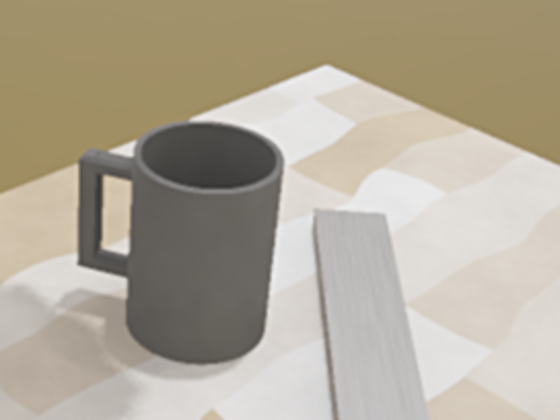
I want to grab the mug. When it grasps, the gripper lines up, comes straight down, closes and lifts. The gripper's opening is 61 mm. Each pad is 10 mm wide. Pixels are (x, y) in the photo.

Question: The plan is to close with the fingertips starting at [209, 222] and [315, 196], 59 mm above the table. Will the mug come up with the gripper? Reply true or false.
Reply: true
